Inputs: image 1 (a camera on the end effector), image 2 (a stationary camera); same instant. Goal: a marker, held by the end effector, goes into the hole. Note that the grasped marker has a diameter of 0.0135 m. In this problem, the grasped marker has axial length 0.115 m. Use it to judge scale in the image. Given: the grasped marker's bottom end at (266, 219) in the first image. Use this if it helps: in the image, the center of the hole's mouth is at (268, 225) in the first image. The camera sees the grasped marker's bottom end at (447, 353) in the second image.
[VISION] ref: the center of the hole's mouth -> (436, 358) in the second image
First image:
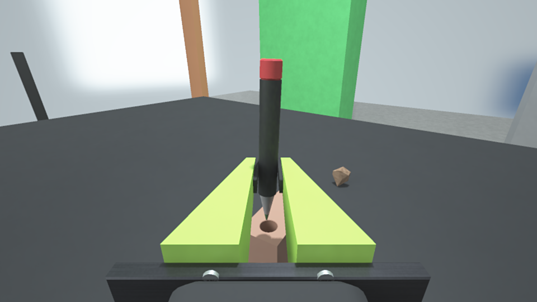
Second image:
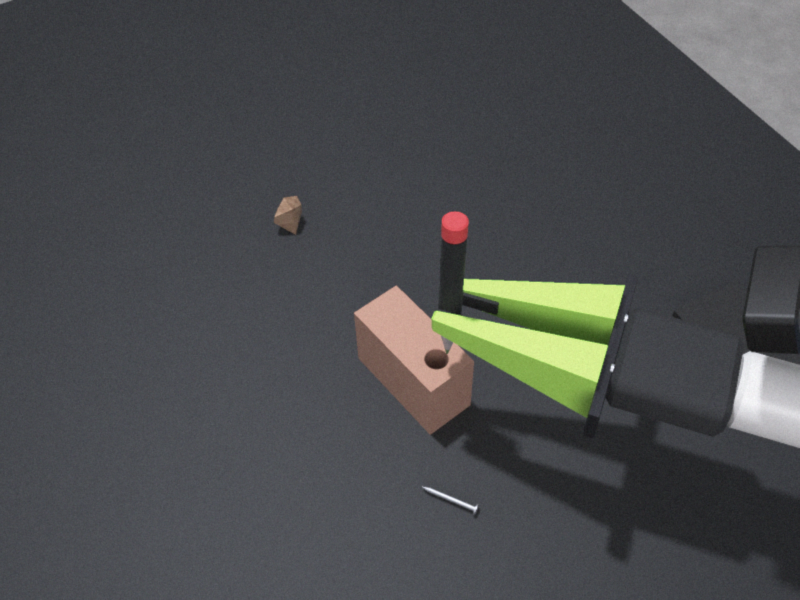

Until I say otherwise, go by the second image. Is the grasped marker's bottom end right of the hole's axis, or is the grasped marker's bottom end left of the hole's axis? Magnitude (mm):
right, 6.4 mm

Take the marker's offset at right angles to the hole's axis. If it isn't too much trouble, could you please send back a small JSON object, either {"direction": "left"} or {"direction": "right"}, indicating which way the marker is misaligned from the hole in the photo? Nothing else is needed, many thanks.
{"direction": "right"}

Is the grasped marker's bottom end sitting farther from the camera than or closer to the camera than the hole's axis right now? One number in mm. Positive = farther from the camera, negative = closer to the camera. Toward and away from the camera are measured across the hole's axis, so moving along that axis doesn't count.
-3.6

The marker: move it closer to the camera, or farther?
Farther

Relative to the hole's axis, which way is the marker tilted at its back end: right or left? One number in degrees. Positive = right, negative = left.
0.7

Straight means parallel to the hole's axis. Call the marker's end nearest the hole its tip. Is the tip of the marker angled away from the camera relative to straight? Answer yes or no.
no

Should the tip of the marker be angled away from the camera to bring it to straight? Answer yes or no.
yes

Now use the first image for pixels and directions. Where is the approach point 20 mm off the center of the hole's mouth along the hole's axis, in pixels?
(268, 205)

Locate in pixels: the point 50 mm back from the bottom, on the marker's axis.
(268, 160)

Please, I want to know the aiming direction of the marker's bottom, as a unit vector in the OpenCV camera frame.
[-0.03, 0.93, 0.38]

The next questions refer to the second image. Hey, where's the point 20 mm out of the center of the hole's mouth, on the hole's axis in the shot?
(437, 340)

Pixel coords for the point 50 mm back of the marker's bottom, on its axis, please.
(450, 300)

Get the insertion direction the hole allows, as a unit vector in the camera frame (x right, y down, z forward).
[0.02, 0.60, 0.80]

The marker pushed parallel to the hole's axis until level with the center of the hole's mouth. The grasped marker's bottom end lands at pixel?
(446, 364)

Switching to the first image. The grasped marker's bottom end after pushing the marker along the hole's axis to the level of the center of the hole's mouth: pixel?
(266, 232)
